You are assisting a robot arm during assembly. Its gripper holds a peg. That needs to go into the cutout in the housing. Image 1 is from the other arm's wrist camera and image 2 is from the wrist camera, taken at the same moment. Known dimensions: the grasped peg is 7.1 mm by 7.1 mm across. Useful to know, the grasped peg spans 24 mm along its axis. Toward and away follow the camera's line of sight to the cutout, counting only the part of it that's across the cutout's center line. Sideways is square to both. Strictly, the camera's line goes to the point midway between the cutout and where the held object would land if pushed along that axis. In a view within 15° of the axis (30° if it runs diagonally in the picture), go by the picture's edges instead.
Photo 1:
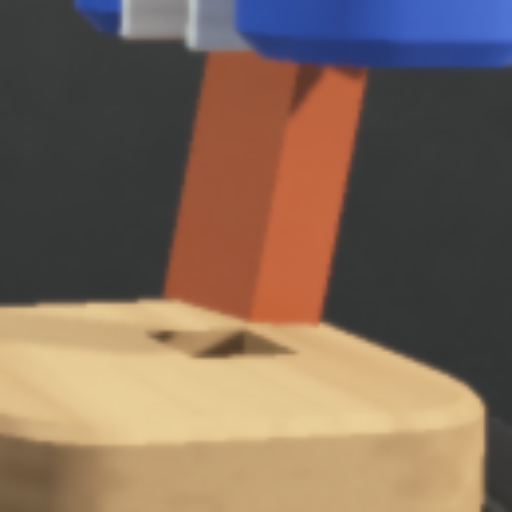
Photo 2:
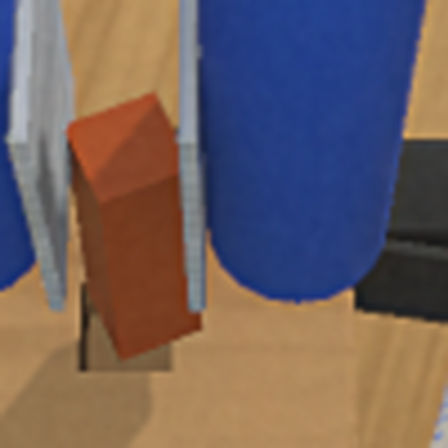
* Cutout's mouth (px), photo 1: x=219, y=343
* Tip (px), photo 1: x=240, y=311
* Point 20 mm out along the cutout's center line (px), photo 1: x=227, y=56
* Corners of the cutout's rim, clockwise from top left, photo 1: x=142, y=332, x=244, y=328, x=301, y=354, x=193, y=358
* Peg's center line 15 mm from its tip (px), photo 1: x=280, y=95
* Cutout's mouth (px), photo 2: x=126, y=326
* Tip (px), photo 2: x=144, y=309
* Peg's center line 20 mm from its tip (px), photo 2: x=130, y=177
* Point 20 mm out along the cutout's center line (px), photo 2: x=112, y=240
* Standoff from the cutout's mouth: 2.6 mm
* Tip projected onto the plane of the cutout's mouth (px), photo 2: x=146, y=319
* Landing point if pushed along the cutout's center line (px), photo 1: x=239, y=348

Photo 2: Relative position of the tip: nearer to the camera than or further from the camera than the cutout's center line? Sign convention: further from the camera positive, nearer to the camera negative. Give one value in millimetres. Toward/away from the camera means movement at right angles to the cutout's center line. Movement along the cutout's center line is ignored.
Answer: 0.3

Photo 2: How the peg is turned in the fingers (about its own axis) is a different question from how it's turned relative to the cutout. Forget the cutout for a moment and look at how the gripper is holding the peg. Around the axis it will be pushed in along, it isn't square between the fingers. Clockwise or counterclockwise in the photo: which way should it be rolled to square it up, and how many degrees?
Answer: clockwise, 23.8 degrees

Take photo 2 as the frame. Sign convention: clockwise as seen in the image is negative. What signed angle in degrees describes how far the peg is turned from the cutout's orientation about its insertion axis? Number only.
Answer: 23.9

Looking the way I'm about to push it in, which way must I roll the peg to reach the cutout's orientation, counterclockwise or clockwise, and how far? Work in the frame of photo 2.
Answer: Clockwise, 23.9°.

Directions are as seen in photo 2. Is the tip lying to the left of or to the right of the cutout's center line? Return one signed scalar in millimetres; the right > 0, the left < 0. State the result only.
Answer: 1.7

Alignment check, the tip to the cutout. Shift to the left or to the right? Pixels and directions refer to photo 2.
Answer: Left

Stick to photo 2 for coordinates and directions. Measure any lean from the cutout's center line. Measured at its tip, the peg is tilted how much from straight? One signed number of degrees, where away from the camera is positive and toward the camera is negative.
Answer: -9.8°

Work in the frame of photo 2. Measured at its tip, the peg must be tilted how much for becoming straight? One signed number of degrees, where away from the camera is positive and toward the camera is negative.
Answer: +9.8°

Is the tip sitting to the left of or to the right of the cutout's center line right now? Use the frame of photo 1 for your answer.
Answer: Right

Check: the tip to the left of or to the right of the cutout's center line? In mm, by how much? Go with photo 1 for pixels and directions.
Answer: Right, 1.2 mm
